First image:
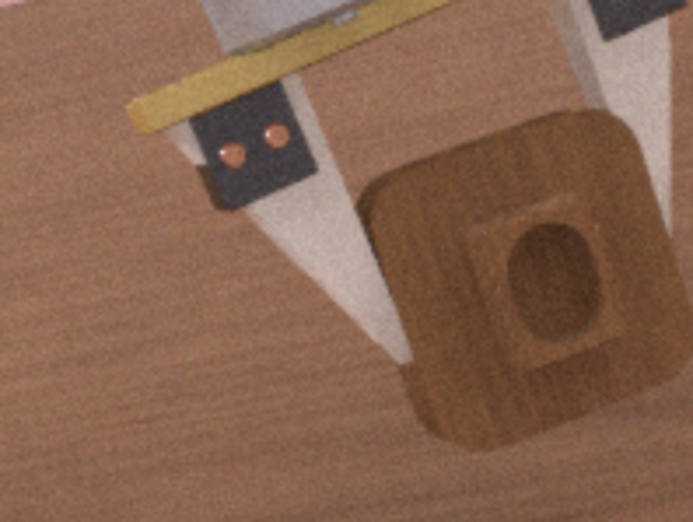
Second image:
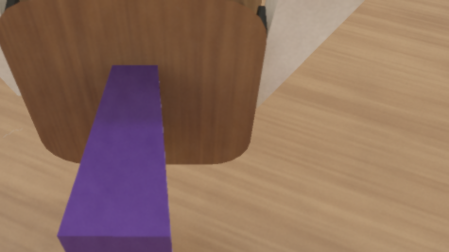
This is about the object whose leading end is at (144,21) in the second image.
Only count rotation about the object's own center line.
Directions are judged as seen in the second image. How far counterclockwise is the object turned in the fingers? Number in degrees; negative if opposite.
5
